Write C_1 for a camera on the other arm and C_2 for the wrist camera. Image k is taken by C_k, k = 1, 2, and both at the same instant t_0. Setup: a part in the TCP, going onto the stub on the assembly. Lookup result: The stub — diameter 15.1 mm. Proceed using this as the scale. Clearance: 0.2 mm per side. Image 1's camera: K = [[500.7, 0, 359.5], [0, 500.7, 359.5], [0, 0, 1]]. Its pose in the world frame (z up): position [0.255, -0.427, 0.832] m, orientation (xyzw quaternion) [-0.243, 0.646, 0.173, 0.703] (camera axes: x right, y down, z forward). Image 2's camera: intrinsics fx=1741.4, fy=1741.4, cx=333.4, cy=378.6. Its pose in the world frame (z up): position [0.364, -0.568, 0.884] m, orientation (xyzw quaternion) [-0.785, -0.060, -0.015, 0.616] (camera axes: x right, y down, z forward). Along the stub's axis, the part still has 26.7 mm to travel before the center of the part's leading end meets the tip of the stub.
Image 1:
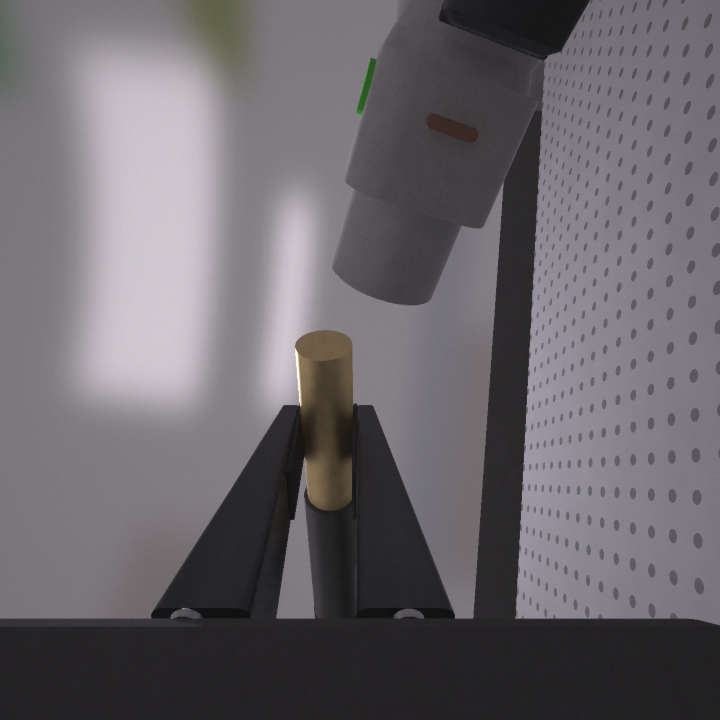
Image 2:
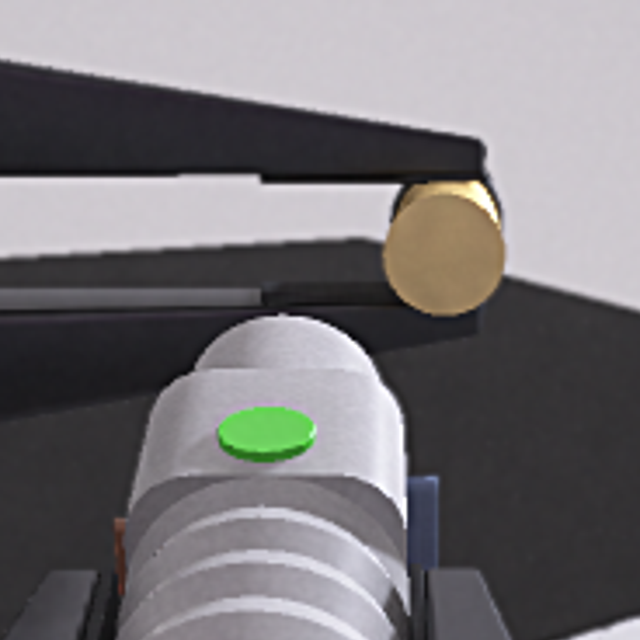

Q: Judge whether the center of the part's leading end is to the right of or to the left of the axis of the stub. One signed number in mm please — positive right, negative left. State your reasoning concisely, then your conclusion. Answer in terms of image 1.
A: Leading end at (381, 279), stub at (323, 344)
Gap along the axis ≈ 26.7 mm
Pushed straight on, it lands at (379, 384)
Its miss has a component of 54.6 px right
Scale that way ≈ 4.01 px/mm
Offset = 54.6 / 4.01 = 13.6 mm
=> +13.6

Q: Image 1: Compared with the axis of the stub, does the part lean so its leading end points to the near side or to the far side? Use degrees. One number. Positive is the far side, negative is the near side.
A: -2

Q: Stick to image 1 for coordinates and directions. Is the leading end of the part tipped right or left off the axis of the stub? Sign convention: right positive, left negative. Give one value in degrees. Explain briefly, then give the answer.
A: Leading end at (381, 279)
30 mm back along its center line: (435, 126)
If it were straight, that would be at (386, 119)
The difference has a component of 50.9 px right
At about 5.74 px/mm, that's 50.9 / 5.74 = 8.9 mm
Its rear end leans asin(8.9 / 30) = 17° that way, so its leading end points left
=> -17

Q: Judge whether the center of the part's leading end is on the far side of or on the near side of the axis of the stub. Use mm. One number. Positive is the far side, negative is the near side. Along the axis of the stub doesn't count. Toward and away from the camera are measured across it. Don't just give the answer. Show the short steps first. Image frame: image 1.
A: Leading end at (381, 279), stub at (323, 344)
Gap along the axis ≈ 26.7 mm
Pushed straight on, it lands at (379, 384)
Its miss has a component of 39.9 px to the near side
Scale that way ≈ 2.26 px/mm
Offset = 39.9 / 2.26 = 17.7 mm
=> -17.7
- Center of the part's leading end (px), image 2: (285, 403)
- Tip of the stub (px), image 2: (444, 254)
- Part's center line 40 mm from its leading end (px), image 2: (267, 608)
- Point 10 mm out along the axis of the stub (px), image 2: (444, 262)
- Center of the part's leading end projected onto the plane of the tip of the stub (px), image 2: (305, 366)
